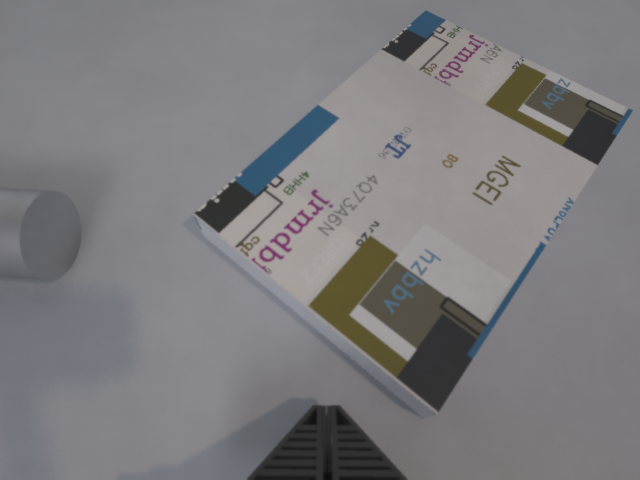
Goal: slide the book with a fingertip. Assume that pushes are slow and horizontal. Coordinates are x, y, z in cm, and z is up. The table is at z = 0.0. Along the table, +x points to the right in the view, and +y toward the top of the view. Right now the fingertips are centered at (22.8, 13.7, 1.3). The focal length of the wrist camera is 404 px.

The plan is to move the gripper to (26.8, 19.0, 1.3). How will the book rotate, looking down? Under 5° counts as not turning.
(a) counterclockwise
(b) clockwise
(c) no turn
a
